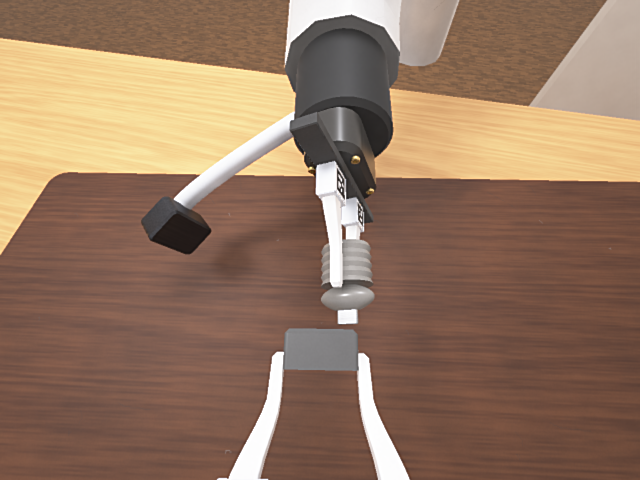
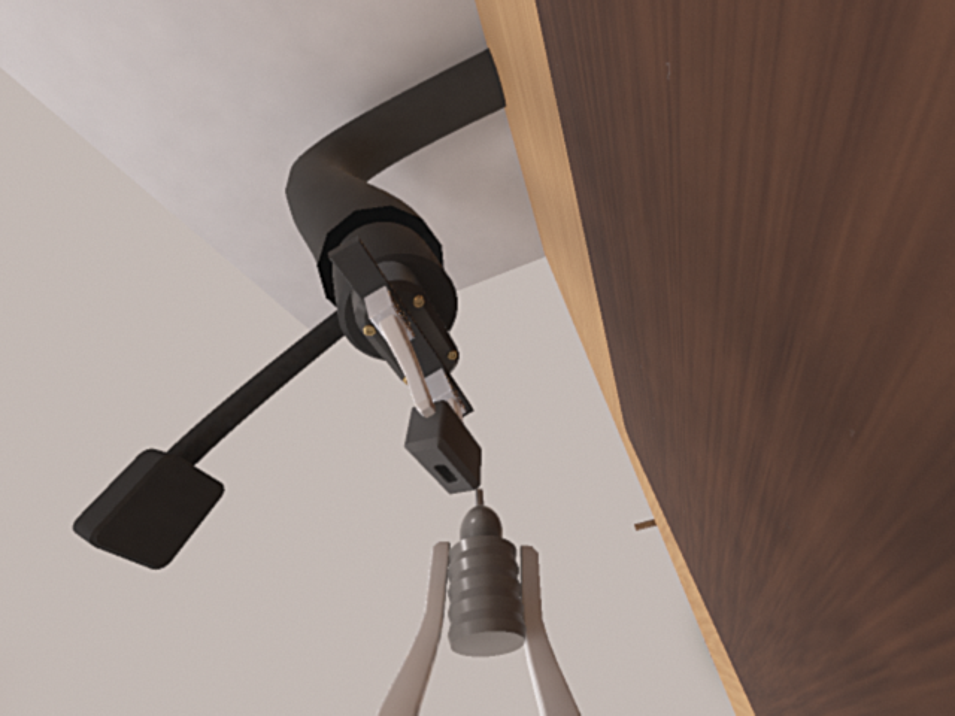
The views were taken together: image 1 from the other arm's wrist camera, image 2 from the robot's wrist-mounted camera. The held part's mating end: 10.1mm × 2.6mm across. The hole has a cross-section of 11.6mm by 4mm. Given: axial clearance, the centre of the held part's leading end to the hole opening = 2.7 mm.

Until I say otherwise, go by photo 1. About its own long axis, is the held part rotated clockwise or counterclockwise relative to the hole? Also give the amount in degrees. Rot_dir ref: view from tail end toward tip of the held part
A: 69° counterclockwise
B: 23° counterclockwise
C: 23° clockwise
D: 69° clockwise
C
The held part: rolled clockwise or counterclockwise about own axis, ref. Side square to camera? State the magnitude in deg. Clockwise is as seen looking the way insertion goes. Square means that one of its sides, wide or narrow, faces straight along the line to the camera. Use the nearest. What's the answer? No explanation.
17° clockwise
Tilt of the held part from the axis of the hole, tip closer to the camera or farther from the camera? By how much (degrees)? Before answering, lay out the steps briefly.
Tip at (347, 324)
30 mm back along its center line: (346, 264)
If it were straight, that would be at (346, 263)
The difference has a component of 1.5 px farther from the camera
At about 0.5 px/mm, that's 1.5 / 0.5 = 3.0 mm
Its tail end leans asin(3.0 / 30) = 6° that way, so its tip points closer to the camera
Answer: 6° closer
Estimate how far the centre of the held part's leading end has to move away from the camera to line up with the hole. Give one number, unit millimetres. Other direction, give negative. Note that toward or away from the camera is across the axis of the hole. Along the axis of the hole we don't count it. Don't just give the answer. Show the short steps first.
Photo 1: tip at (347, 324), hole at (323, 329)
Photo 2: tip at (478, 496), hole at (446, 474)
Let g be the gap along the axis, d the offset away from photo 1's camera, and s the offset to the right in photo 1
s ≈ 11.4 mm
In photo 1 it looks 2.5 mm out along the axis: 1.0 g - 0.02 d = 2.5
In photo 2 it looks 11.3 mm across the axis (right is positive): 0.9 d + 0.43 s = 11.3
Solving: g = 2.6 mm, d = 7.1 mm
Answer: -7.1
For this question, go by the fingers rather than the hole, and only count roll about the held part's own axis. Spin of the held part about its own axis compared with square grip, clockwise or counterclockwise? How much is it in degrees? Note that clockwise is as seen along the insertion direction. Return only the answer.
0°
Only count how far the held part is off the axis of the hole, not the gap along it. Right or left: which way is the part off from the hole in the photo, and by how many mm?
Right, 11.4 mm
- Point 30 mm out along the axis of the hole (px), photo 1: (324, 264)
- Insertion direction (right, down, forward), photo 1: [-0.02, 0.94, -0.34]
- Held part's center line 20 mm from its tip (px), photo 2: (482, 560)
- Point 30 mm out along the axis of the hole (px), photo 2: (435, 578)
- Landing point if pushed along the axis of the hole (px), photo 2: (479, 488)
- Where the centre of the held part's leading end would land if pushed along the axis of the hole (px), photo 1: (348, 329)
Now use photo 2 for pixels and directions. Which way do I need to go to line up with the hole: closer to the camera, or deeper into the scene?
Closer to the camera.
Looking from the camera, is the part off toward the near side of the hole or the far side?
Far side
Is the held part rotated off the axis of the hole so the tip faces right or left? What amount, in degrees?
5° left
